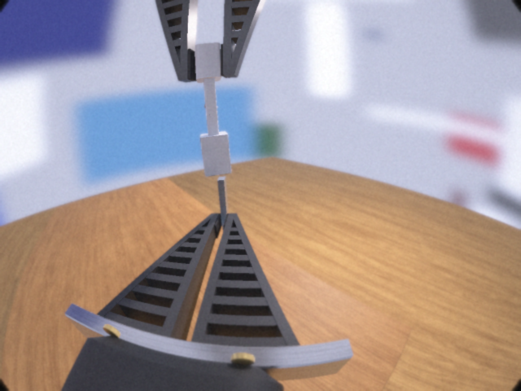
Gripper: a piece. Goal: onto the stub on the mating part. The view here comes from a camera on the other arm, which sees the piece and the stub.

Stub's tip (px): (221, 178)
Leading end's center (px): (217, 170)
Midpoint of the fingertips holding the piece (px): (208, 78)
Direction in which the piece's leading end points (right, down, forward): [0.05, 0.90, 0.42]
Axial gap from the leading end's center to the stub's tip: 8.3 mm
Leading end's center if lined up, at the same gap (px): (220, 163)
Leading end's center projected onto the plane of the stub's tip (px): (219, 187)
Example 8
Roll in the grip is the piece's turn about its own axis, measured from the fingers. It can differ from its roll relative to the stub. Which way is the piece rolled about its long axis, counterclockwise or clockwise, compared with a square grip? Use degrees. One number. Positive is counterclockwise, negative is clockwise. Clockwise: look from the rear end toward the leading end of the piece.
18
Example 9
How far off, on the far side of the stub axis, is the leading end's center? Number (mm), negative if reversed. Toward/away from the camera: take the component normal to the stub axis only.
-12.6
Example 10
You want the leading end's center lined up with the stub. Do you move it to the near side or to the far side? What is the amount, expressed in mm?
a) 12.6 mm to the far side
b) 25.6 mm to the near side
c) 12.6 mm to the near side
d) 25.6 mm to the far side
a
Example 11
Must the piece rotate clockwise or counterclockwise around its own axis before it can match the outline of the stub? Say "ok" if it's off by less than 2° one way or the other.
Clockwise
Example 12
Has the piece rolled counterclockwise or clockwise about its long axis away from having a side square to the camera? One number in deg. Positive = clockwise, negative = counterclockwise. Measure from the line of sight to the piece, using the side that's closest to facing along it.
-1
